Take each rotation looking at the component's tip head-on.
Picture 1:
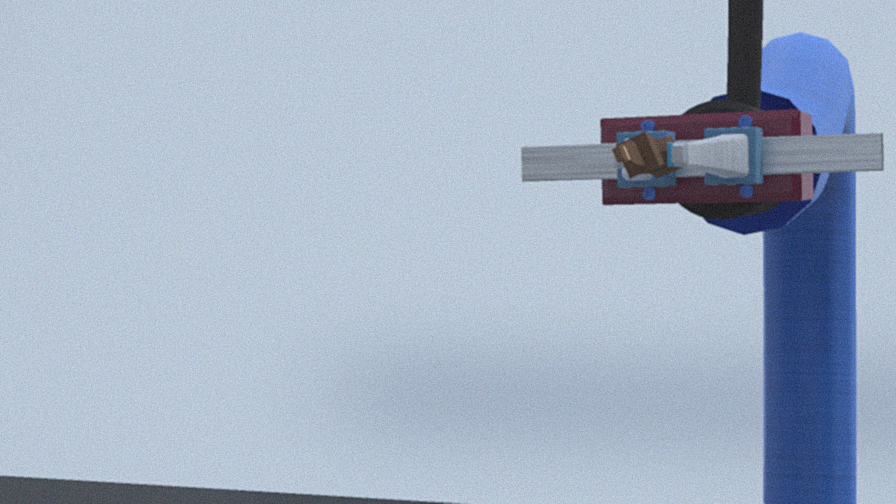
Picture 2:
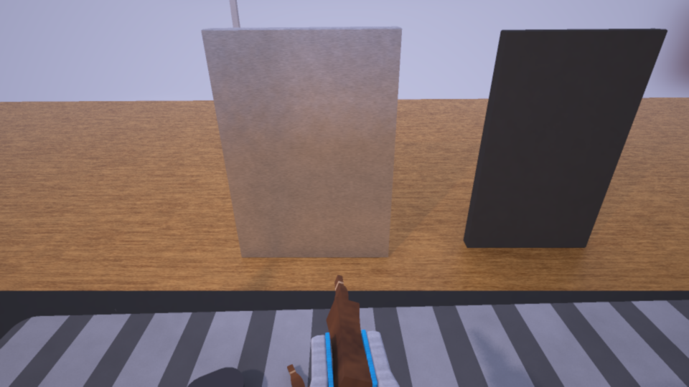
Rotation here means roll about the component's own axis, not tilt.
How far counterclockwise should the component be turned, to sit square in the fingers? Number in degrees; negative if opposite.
-22
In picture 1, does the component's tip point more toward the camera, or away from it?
toward
